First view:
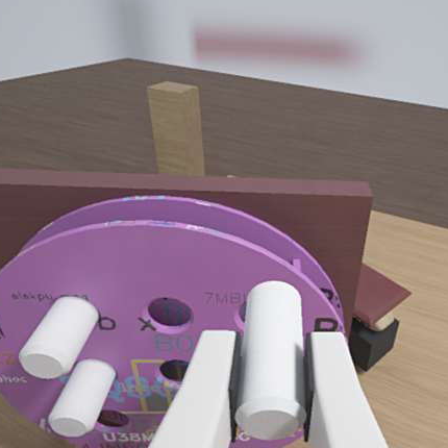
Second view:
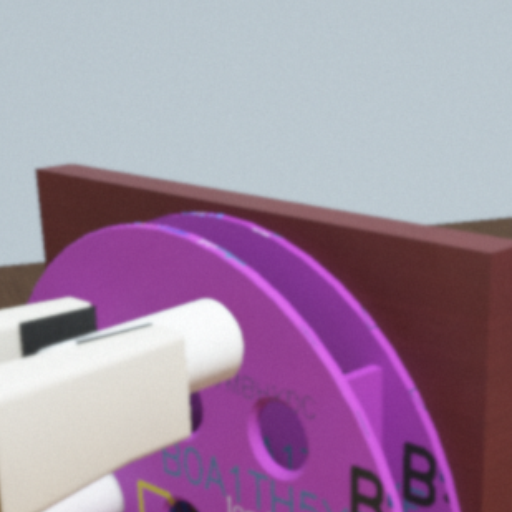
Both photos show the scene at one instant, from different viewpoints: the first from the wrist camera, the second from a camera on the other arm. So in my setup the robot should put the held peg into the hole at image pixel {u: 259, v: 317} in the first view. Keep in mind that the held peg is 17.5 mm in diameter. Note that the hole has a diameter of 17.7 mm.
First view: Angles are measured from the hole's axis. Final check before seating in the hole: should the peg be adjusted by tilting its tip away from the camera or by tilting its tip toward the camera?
It should be adjusted by tilting its tip 2° away from the camera.
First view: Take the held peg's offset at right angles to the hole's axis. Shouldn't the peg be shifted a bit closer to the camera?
No
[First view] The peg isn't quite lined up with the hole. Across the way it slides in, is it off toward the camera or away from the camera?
toward
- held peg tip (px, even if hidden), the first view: (274, 296)
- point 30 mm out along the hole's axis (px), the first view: (254, 380)
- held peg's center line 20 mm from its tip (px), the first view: (272, 346)
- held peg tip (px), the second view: (221, 337)
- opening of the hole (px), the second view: (277, 438)
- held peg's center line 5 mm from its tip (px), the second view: (203, 343)
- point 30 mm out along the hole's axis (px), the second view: (179, 477)
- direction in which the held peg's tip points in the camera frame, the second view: [0.68, -0.31, 0.67]
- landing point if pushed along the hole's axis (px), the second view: (291, 316)
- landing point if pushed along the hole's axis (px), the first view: (275, 258)
